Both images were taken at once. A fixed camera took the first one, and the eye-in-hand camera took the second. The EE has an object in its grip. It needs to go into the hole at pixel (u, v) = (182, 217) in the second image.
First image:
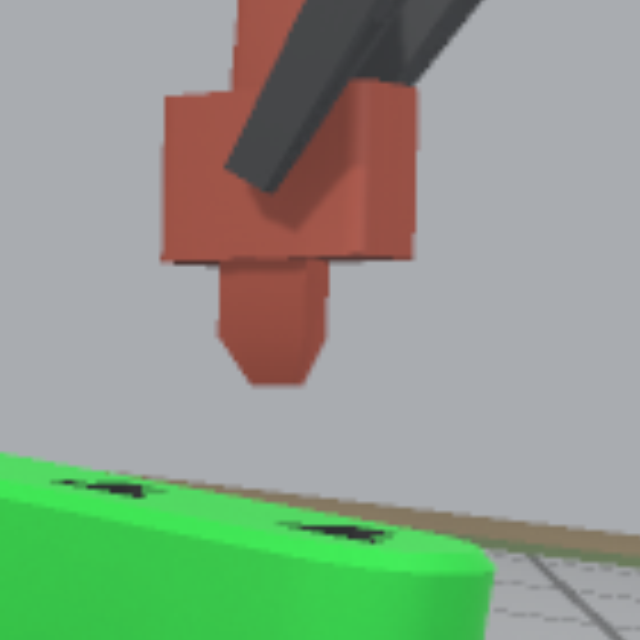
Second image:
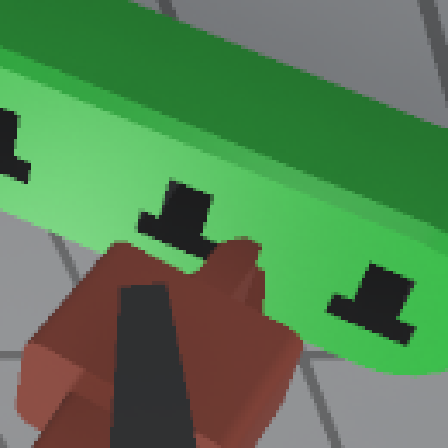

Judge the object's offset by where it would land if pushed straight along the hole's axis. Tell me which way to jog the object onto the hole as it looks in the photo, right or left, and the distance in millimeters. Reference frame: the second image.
Left, 8.6 millimeters
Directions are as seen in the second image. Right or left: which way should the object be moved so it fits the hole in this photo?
left
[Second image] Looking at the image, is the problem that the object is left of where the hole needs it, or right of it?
It's right of it.
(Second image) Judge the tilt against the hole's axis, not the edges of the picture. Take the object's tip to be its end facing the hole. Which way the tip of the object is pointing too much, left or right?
It points too much to the right.
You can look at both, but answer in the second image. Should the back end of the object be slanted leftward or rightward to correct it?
It should be slanted rightward.
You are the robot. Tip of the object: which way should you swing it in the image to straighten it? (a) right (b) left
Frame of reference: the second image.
b
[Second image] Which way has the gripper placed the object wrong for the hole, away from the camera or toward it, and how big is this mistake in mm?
Toward the camera, 11.6 mm.
